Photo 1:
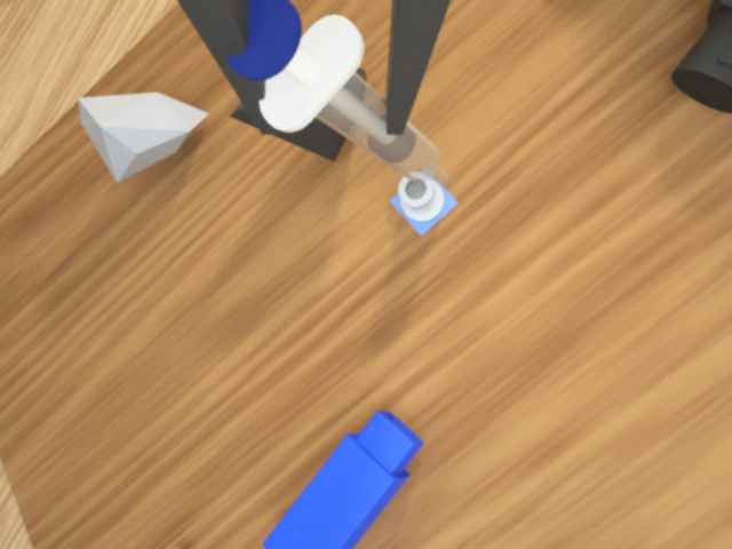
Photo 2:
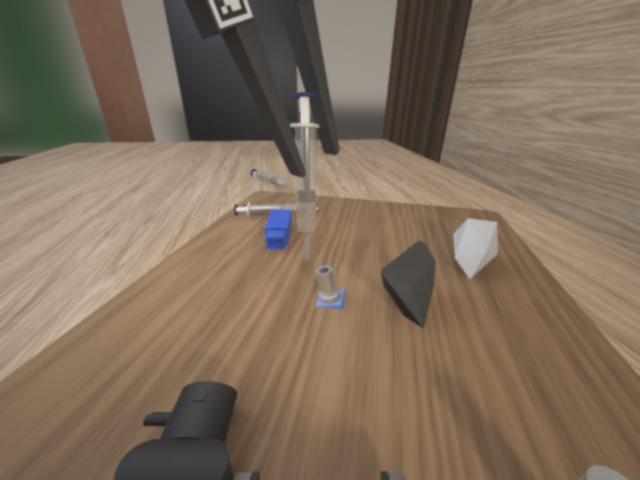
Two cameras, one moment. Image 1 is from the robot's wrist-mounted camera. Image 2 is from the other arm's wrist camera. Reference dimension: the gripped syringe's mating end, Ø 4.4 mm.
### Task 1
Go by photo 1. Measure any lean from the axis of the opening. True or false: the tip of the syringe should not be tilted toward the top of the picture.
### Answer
False

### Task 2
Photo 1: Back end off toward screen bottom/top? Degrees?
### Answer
Toward screen top, 2°

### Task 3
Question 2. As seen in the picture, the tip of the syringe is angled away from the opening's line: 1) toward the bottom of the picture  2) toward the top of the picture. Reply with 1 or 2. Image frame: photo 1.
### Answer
1

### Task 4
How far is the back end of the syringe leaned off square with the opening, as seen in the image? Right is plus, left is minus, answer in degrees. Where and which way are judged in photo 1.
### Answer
-13°

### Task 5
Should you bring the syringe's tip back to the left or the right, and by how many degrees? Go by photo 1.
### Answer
The left, 13°

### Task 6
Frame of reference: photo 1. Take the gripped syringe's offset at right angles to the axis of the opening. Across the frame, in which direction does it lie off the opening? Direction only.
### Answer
right

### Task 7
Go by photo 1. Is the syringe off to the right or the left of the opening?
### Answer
It's off to the right.
